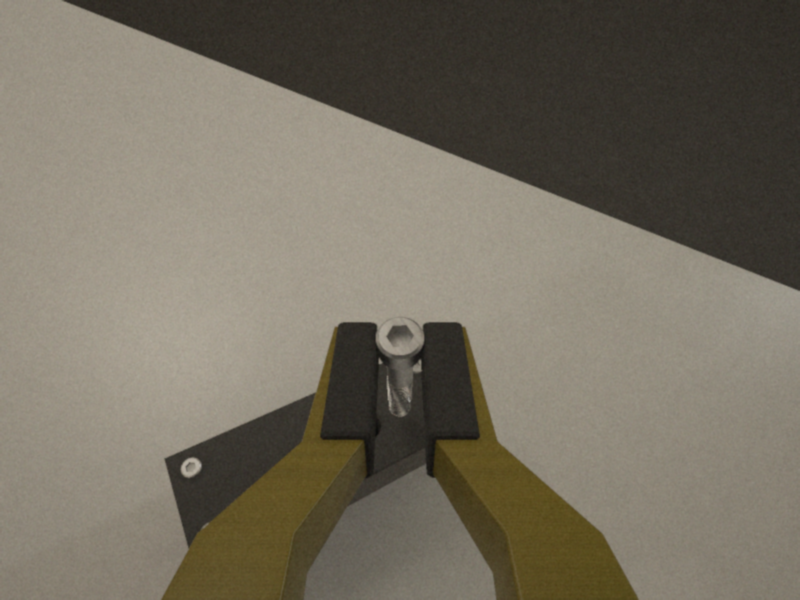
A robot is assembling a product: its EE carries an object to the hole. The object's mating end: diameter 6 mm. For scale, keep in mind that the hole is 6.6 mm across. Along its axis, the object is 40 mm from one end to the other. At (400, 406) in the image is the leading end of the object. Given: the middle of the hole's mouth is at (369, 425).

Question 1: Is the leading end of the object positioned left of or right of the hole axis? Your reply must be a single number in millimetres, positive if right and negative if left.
6.2

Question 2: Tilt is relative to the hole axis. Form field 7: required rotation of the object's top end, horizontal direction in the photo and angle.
Right, 7°

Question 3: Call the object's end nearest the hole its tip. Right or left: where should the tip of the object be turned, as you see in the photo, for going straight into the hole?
left

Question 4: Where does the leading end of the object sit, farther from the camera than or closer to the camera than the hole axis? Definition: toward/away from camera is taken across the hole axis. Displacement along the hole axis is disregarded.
Farther

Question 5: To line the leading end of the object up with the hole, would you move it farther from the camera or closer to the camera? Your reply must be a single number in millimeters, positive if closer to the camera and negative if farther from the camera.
5.6

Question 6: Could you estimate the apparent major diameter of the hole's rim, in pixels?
24 px

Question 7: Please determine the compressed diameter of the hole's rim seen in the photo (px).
24 px

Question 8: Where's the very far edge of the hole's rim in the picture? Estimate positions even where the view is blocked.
(373, 414)

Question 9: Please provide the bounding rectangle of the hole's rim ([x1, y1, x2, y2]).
[357, 413, 381, 437]

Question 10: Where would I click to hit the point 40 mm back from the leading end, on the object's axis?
(400, 336)

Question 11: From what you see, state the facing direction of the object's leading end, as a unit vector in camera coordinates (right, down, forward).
[0.00, 0.54, 0.84]

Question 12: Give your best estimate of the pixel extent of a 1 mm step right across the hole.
3.6

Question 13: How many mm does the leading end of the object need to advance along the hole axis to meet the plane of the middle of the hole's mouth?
7.1 mm

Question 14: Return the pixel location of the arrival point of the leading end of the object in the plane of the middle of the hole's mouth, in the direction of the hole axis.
(396, 414)

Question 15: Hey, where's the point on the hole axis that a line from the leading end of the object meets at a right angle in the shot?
(371, 418)
